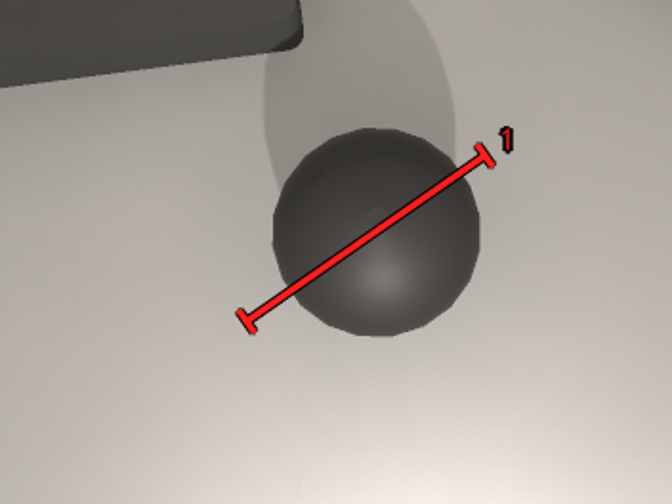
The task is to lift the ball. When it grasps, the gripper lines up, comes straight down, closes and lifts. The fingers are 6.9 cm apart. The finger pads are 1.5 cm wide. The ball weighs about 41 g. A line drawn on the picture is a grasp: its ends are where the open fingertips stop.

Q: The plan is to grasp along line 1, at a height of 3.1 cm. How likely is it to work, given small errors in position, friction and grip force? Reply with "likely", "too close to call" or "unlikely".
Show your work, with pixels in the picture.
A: Open fingertips: [246, 321] and [484, 155]
Way in: clear.
The fingers overlap it by 2.0 cm from their tips.
Width at the pads: 4.8 cm
Once gripped, the pads press on it about 10° from head-on.
Weight: about 41 g
Center of mass: [376, 232], 0.1 cm horizontally from the middle of where it's gripped
The pads can hold that.
Answer: likely
